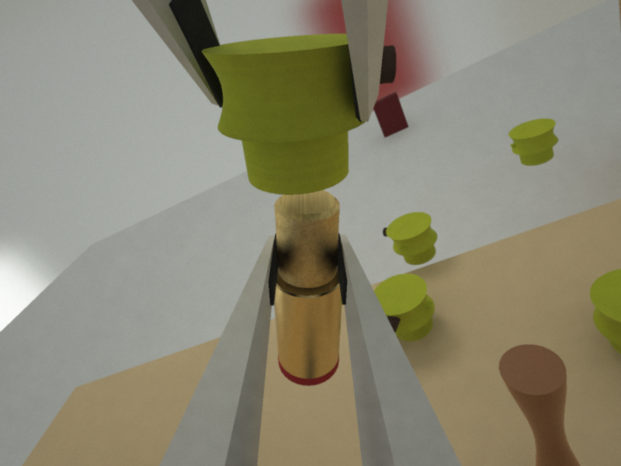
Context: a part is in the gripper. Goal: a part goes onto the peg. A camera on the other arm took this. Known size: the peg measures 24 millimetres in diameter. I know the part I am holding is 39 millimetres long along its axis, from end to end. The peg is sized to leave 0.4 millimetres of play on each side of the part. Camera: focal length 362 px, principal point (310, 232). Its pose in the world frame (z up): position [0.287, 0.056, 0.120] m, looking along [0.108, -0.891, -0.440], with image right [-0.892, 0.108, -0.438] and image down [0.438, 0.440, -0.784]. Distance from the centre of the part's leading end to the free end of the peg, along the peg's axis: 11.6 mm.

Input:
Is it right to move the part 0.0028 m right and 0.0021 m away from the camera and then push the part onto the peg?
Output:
No. Tilt the part's rear end 4 deg right, pivoting on its leading end. Then make that move, and guide it straight on.

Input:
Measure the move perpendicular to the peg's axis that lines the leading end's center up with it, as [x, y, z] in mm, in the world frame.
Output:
[-2.8, -1.8, -1.1]

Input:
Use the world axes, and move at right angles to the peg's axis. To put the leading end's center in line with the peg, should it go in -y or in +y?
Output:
-y

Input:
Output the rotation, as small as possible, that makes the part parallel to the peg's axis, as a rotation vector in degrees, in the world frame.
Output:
[-1, -4, 0]

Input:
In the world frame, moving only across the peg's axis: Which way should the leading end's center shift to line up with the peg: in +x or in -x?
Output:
-x
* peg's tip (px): (307, 199)
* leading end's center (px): (298, 172)
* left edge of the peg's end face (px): (279, 200)
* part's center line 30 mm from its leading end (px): (289, 78)
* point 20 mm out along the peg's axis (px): (306, 146)
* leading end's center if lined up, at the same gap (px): (306, 170)
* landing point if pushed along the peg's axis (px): (299, 202)
